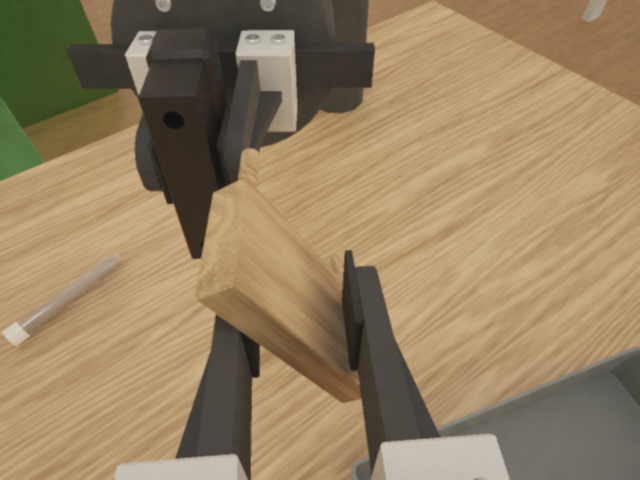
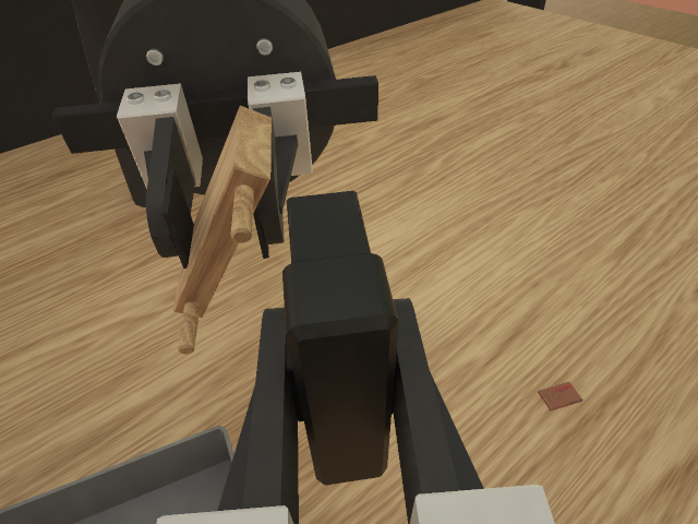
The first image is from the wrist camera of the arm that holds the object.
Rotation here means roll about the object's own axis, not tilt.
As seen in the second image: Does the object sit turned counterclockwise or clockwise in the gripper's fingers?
Clockwise
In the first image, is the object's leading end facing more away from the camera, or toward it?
Away
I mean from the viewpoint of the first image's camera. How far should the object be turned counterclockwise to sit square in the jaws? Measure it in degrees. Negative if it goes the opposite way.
-29
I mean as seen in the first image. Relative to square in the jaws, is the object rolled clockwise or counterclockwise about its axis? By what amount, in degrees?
29 degrees counterclockwise
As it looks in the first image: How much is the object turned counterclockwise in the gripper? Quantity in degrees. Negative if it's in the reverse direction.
29
